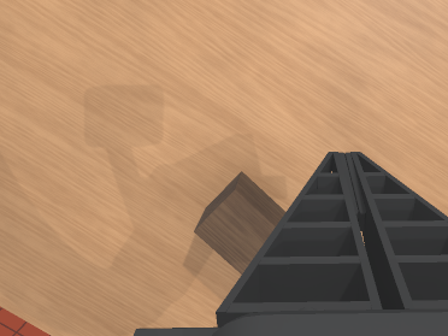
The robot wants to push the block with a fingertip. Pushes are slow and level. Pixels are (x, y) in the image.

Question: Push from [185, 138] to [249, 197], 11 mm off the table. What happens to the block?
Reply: It slides, and turns clockwise by about 35° (seen from above).
